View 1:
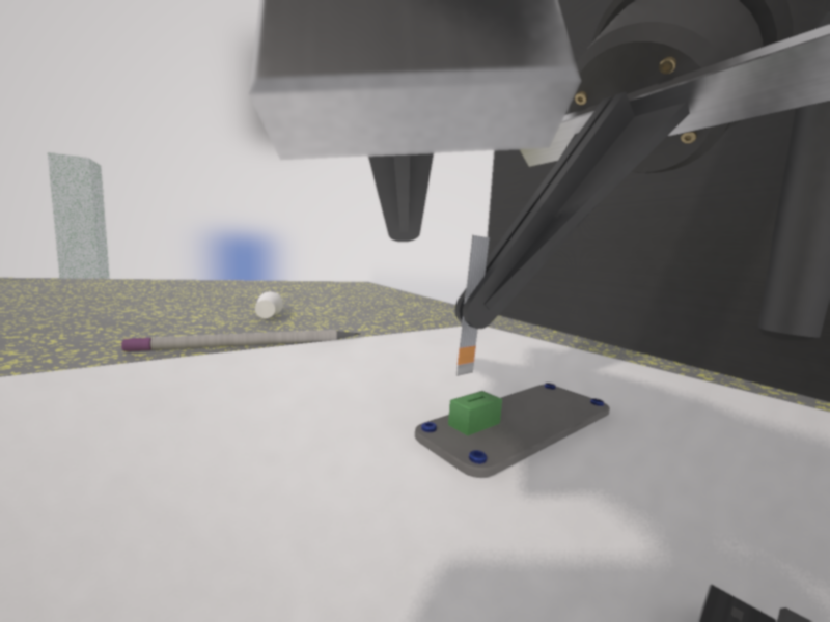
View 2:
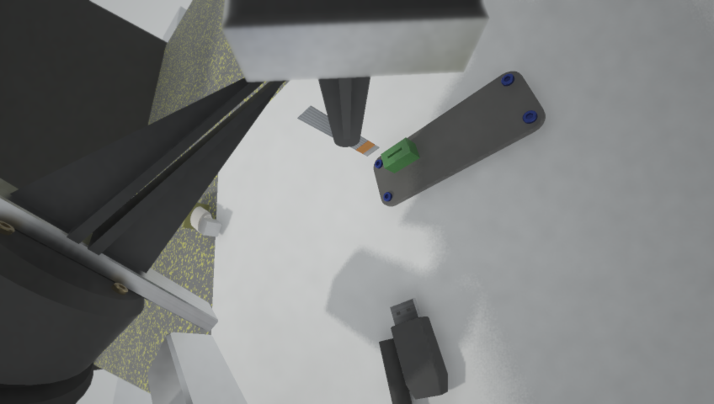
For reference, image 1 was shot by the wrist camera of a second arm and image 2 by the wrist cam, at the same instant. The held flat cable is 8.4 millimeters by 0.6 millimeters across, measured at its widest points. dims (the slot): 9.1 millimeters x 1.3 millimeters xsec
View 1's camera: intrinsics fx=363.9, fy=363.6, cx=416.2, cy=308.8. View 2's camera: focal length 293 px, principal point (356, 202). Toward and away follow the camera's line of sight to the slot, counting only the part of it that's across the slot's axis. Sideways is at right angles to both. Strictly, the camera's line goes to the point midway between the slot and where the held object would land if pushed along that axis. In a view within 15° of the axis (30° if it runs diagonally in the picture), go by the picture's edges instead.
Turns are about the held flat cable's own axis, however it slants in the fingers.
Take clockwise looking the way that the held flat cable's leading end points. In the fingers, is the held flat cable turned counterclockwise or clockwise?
counterclockwise
